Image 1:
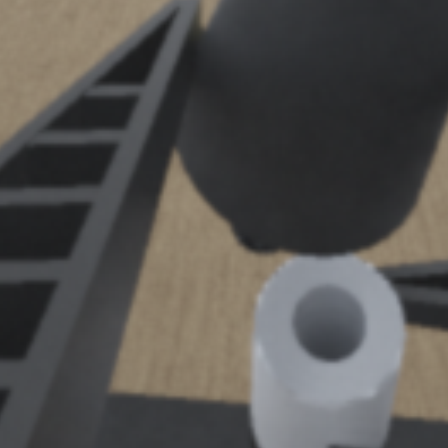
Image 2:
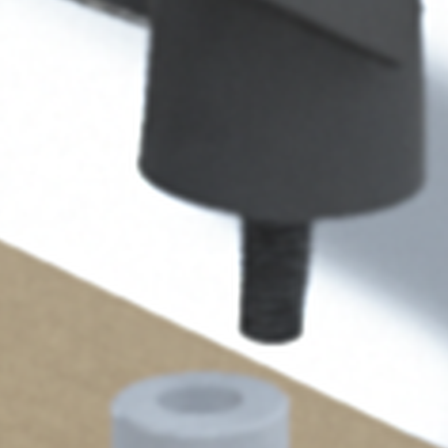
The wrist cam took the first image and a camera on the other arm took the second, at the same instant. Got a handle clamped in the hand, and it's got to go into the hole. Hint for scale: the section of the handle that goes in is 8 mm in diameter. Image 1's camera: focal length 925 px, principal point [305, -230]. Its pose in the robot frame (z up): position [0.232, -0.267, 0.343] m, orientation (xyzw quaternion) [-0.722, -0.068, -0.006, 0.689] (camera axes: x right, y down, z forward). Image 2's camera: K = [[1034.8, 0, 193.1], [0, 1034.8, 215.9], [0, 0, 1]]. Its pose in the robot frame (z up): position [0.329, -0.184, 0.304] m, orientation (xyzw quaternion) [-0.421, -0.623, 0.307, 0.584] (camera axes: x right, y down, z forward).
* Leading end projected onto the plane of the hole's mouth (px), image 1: [259, 243]
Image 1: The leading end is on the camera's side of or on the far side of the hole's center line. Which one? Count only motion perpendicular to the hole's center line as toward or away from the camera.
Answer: Far side
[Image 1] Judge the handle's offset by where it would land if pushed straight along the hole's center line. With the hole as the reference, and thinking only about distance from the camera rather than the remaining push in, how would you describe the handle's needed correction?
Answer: Closer to the camera
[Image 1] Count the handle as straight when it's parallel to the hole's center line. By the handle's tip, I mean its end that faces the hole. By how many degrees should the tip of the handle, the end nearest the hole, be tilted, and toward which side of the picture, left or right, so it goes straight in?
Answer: 13.0° to the right
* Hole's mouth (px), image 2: [199, 399]
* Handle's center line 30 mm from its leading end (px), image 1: [330, 60]
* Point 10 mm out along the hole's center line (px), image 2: [197, 299]
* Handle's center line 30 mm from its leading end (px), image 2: [284, 54]
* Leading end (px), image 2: [270, 332]
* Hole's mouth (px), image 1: [329, 322]
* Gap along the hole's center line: 3.7 mm
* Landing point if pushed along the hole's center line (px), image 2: [270, 366]
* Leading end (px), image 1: [260, 225]
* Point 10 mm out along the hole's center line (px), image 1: [335, 272]
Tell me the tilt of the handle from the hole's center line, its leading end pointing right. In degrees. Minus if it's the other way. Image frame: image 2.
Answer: -2.5
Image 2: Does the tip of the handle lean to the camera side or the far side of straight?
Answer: It leans to the far side, by 12.7°.
